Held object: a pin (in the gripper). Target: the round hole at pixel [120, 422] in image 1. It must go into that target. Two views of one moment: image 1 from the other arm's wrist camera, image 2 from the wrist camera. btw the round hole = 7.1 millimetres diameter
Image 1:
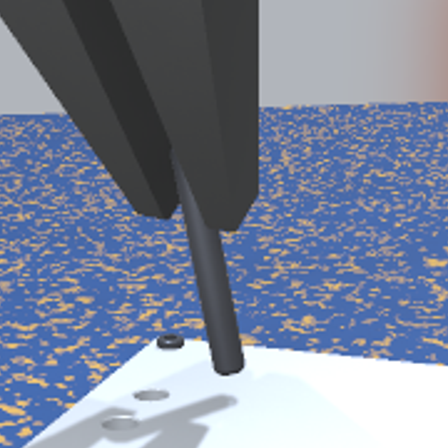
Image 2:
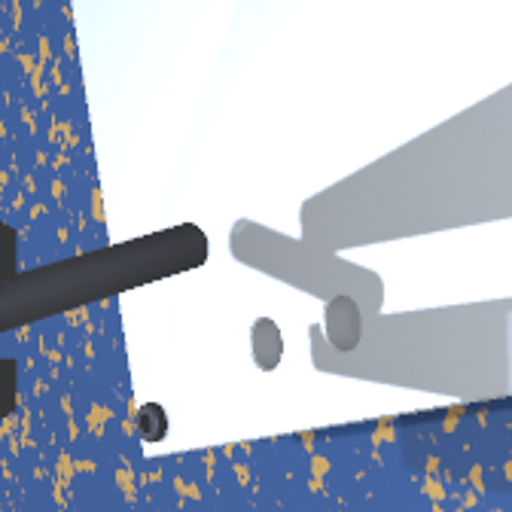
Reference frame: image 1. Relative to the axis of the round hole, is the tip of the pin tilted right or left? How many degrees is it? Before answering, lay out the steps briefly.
Tip at [230, 372]
30 mm back along its center line: [202, 227]
If it were straight, that would be at [230, 227]
The difference has a component of 28.2 px left
At about 5.13 px/mm, that's 28.2 / 5.13 = 5.5 mm
Its back end leans asin(5.5 / 30) = 11° that way, so its tip points right
So: right, 11°
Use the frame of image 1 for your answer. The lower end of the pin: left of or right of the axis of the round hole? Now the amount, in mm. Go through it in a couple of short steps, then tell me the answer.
Tip at [230, 372], round hole at [120, 422]
Gap along the axis ≈ 5.1 mm
Pushed straight in, it lands at [230, 395]
Its miss has a component of 110.7 px right
Scale that way ≈ 5.03 px/mm
Offset = 110.7 / 5.03 = 22.0 mm
So: right, 22.0 mm
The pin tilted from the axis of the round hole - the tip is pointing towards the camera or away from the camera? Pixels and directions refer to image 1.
towards
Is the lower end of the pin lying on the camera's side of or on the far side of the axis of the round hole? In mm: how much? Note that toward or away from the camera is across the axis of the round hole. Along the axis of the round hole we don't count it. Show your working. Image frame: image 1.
Image 1: tip at [230, 372], round hole at [120, 422]
Image 2: tip at [199, 242], round hole at [340, 323]
Let g be the gap along the axis, d the offset away from image 1's camera, and s the offset to the right in image 1
s ≈ 22.0 mm
In image 1 it looks 9.4 mm out along the axis: 0.92 g + 0.38 d - 0.02 s = 9.4
In image 2 it looks -13.3 mm across the axis (down is positive): 0.46 d - 0.89 s = -13.3
Solving: g = 5.1 mm, d = 13.7 mm
So: far side, 13.7 mm
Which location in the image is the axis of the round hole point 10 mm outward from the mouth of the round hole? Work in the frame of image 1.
[118, 374]
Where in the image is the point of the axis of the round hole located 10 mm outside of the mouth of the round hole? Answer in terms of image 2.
[281, 329]
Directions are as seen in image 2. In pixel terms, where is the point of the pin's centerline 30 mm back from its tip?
[12, 301]
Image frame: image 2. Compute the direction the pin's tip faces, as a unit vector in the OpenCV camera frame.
[0.75, -0.29, 0.60]
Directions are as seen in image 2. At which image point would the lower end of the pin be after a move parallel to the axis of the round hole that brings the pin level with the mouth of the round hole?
[227, 241]
